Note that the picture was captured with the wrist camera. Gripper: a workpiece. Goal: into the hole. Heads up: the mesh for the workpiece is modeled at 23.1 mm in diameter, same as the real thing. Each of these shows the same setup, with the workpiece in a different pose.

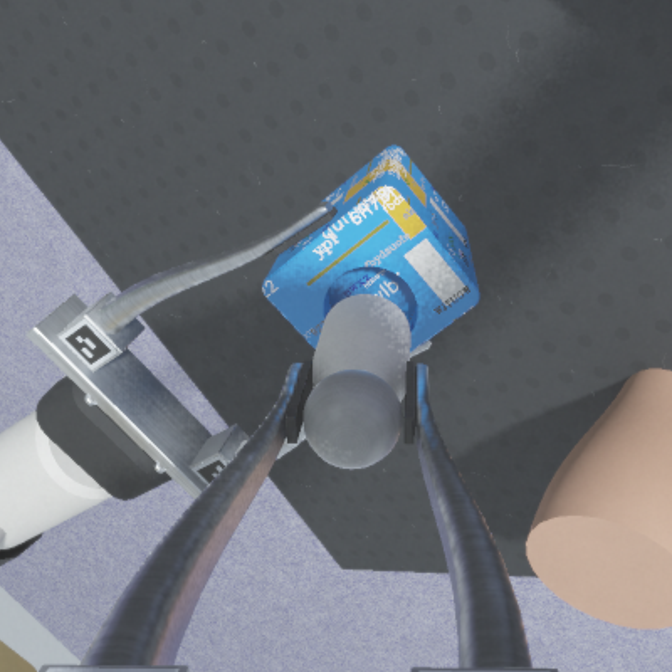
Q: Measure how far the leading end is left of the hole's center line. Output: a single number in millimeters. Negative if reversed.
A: 0

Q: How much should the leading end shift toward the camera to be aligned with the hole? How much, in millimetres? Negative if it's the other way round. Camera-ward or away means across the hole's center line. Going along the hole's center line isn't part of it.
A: 0

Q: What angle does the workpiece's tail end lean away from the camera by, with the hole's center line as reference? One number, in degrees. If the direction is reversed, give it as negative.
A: 0.0
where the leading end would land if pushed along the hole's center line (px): [370, 311]
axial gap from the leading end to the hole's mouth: 16 mm

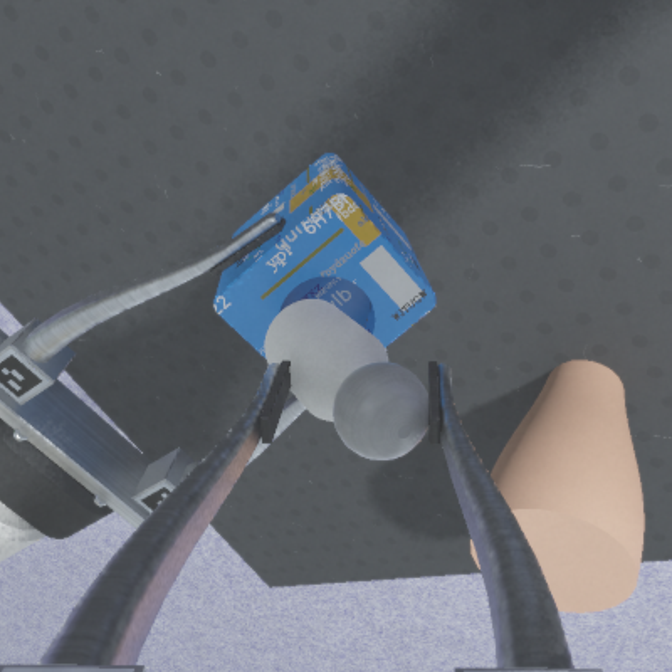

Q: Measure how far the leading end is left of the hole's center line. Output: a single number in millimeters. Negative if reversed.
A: 6

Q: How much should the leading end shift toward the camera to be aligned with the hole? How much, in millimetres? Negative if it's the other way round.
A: -1

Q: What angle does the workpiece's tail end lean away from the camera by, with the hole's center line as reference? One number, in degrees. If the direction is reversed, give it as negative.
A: -0.7
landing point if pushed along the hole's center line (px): [306, 320]
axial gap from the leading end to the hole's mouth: 14 mm

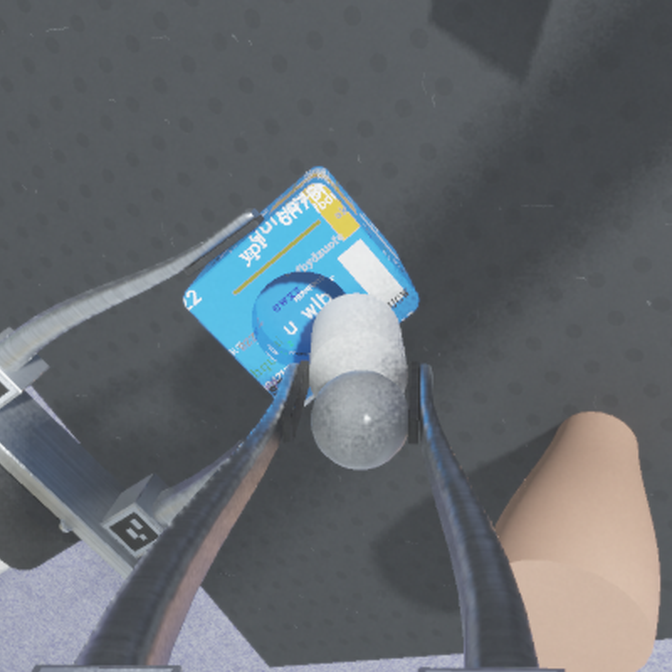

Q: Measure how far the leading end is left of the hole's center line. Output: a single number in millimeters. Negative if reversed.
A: -14

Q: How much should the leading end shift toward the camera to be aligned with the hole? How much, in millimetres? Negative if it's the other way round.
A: 3

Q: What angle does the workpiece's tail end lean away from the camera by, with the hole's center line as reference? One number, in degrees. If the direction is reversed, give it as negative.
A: 7.7
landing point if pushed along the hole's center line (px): [355, 330]
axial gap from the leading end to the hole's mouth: 3 mm
